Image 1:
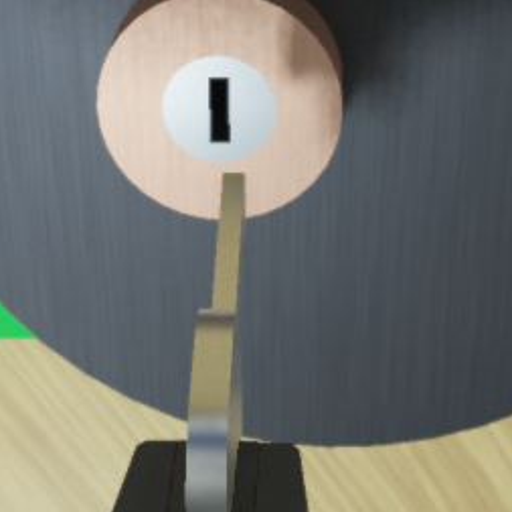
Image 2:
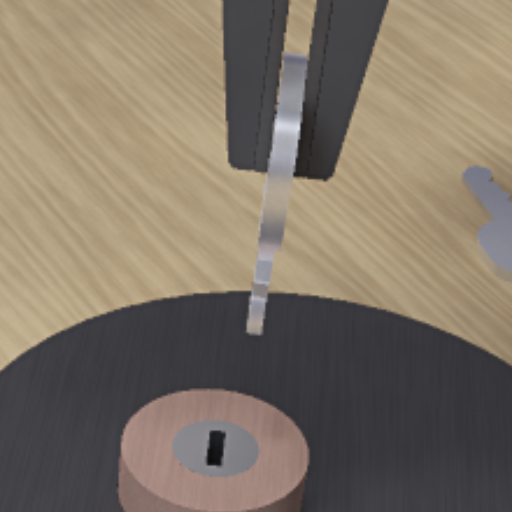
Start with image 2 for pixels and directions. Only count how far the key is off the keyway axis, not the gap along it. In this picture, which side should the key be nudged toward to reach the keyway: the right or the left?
It should be nudged toward the left.
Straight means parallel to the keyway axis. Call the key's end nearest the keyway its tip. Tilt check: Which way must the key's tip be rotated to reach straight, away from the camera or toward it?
The tip must be rotated 13° toward the camera.
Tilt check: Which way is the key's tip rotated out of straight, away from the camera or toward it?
The tip is rotated 13° away from the camera.
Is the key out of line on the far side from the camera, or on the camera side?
On the far side from the camera, 1.6 mm.
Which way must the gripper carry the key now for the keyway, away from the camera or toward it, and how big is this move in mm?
Toward the camera, 1.6 mm.
